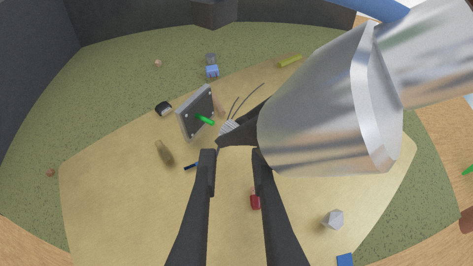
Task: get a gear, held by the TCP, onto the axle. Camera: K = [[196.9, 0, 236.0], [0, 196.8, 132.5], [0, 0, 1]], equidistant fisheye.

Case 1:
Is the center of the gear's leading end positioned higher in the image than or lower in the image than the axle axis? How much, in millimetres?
2 mm higher

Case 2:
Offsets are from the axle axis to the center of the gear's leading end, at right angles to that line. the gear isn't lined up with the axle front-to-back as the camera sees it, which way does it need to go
back, away from the camera

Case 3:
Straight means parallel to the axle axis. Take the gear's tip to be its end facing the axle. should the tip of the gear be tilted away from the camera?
yes

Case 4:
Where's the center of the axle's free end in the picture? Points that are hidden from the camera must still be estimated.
(213,123)

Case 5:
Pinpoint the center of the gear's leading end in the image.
(224,127)

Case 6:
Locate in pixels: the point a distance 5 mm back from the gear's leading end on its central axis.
(228,129)

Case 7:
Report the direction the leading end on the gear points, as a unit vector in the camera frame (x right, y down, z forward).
[-0.79, -0.56, 0.24]

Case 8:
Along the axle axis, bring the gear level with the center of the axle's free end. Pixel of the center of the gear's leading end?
(207,119)
